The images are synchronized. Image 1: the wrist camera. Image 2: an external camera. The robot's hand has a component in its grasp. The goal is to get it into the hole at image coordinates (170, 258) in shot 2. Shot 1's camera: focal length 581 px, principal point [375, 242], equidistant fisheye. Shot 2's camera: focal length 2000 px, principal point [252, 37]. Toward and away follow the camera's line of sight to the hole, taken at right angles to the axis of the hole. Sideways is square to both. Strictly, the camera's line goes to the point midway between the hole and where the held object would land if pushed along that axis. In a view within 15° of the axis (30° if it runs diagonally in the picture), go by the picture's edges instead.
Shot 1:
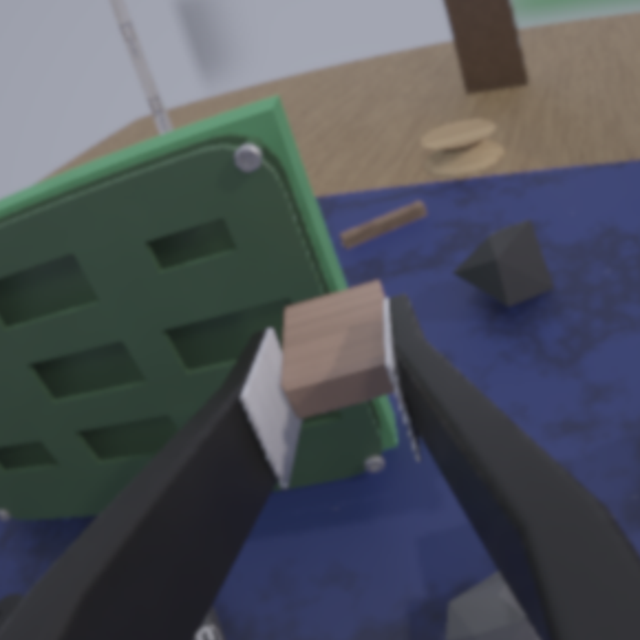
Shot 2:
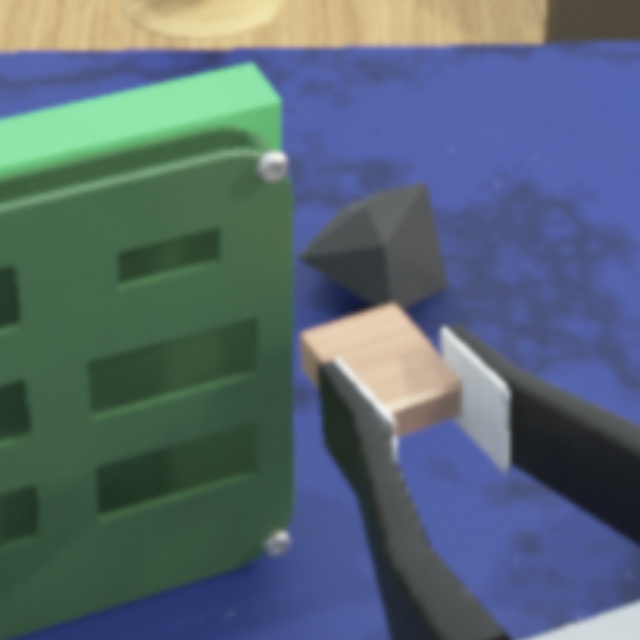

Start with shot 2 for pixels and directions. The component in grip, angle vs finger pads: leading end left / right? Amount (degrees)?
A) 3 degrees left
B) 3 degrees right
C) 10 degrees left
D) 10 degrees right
A
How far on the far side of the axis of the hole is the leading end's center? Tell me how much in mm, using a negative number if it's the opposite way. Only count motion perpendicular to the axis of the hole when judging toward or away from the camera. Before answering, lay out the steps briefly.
Shot 2: leading end at [345, 333], hole at [170, 258]
Shot 1: leading end at [337, 308], hole at [190, 246]
Let g be the gap along the axis, d the offset away from shot 2's camera, and s the offset to the right in shot 2
s ≈ 23.9 mm
In shot 2 it looks 35.4 mm out along the axis: 0.66 g + 0.75 d - 0.03 s = 35.4
In shot 1 it looks 39.4 mm across the axis (right is positive): 0.95 d + 0.31 s = 39.4
Solving: g = 16.5 mm, d = 33.7 mm
Final answer: 33.7
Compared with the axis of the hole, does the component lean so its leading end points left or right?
left
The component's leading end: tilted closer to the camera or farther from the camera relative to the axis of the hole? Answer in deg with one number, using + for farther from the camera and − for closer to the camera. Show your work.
If it were straight, the component would be seen about 46° from end-on
It's seen about 46° from end-on
Its tail end leans 46 - 46 = 0°
Final answer: 0
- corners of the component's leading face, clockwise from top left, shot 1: [288, 306], [376, 280], [386, 310], [300, 335]
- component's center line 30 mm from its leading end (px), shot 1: [343, 382]
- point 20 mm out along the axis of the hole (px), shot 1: [172, 284]
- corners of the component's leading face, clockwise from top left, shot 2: [300, 332], [390, 303], [390, 334], [300, 363]
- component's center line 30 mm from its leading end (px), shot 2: [409, 410]
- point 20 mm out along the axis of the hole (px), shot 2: [202, 310]
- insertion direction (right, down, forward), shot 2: [-0.37, -0.48, 0.79]
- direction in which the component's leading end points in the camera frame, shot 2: [-0.42, -0.44, 0.79]
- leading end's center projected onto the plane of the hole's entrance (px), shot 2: [316, 291]
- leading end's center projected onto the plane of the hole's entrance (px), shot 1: [337, 275]
